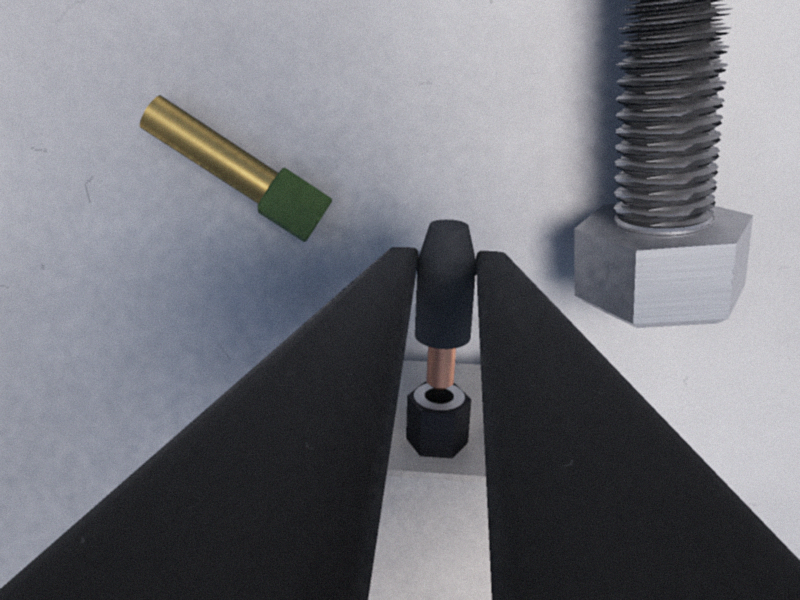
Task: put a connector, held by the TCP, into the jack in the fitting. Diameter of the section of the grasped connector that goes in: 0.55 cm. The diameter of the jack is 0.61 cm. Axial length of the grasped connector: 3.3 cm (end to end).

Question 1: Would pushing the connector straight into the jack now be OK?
Yes. It's lined up and straight, so push it straight in.
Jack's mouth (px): (439, 395)
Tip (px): (439, 384)
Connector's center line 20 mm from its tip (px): (445, 293)
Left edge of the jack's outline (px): (424, 394)
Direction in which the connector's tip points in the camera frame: [-0.02, 0.91, 0.41]
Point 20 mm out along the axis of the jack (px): (443, 306)
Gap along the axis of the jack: 3 mm
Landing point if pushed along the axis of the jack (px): (439, 396)
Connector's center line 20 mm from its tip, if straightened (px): (444, 293)
